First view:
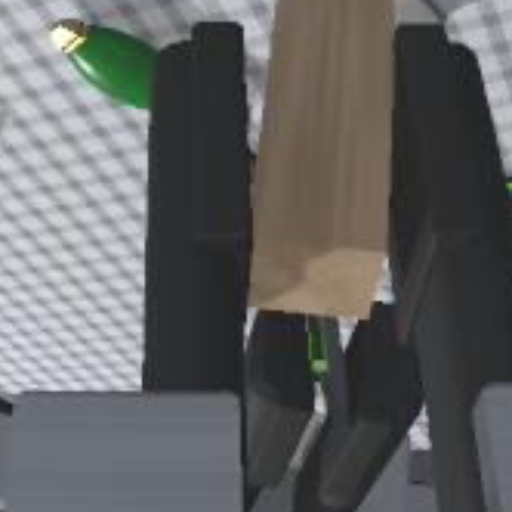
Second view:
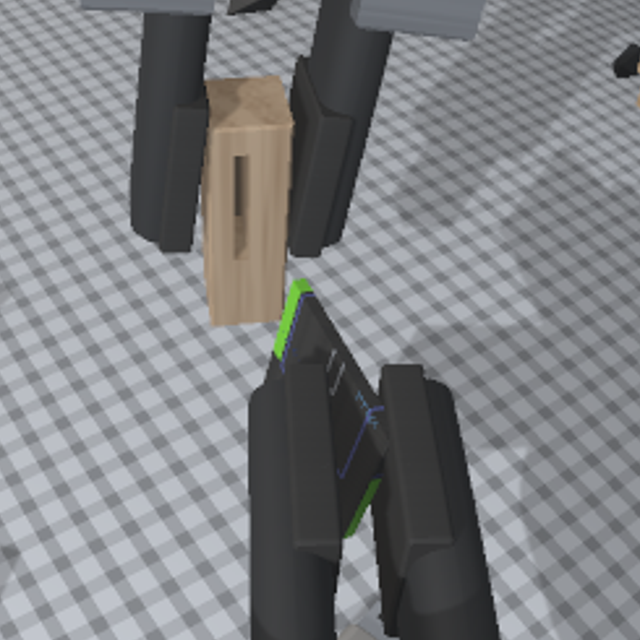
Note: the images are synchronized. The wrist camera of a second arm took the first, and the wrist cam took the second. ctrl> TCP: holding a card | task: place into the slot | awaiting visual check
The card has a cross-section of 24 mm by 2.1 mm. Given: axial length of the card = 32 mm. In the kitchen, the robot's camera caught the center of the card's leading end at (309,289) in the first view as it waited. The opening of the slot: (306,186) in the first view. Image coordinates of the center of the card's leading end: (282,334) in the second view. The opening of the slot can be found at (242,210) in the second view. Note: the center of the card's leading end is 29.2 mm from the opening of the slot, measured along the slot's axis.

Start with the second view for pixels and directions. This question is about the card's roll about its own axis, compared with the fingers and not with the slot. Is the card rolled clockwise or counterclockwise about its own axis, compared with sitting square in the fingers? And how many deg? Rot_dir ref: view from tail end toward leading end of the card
clockwise, 11°
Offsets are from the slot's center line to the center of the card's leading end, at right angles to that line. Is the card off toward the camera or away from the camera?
away from the camera
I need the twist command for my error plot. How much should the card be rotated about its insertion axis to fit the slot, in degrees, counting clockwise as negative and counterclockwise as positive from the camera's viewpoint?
11°
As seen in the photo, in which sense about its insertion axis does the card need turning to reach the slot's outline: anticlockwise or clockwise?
anticlockwise
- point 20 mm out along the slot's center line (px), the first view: (294,265)
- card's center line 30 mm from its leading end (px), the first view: (338,374)
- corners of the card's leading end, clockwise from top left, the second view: (292,279), (304,277), (273,383), (261,385)
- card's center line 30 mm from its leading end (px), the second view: (364,481)
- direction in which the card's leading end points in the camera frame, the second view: [-0.36, -0.74, 0.56]
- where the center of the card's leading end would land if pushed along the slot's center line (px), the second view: (257,215)
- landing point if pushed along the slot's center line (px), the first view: (329,179)
